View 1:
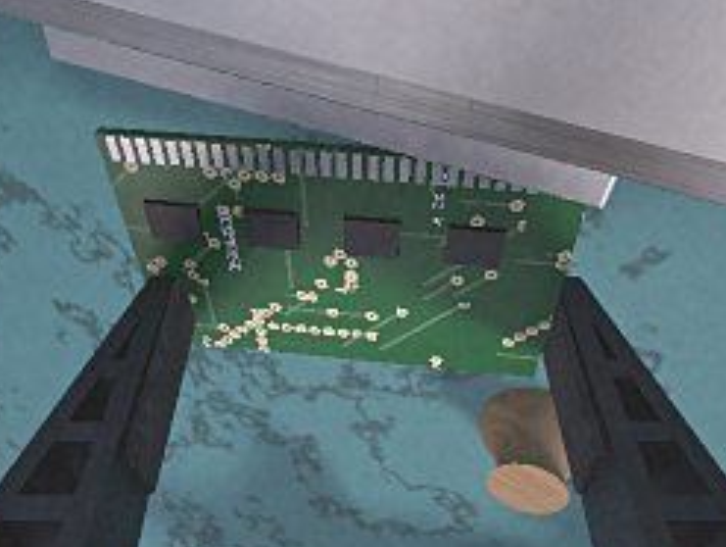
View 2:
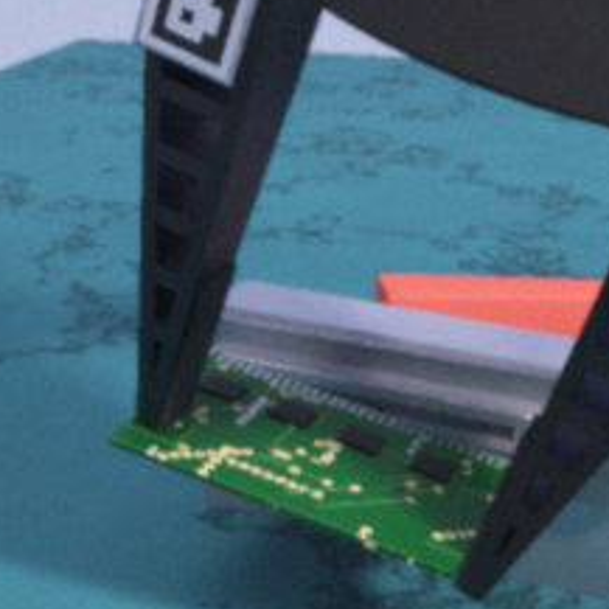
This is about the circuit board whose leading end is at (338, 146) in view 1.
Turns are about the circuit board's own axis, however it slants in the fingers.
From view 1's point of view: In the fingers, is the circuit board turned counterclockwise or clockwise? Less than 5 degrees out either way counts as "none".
Clockwise
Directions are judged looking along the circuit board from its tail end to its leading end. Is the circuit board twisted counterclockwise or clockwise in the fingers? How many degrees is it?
Counterclockwise, 7 degrees
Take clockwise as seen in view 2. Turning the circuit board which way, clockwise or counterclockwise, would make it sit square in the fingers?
Clockwise
